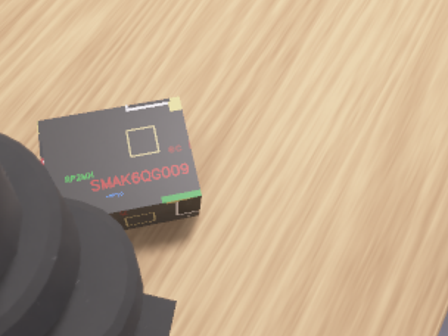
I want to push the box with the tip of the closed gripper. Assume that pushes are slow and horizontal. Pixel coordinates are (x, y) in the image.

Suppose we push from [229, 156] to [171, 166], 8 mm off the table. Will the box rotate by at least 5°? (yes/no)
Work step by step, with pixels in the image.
In the image, it goes mostly left.
The center of mass is at [119, 169]. Projected to the push's height, it's at [121, 176].
The push's line passes through the center of mass.
Pushing left, through the center of mass, slides it with almost no turn.
Answer: no
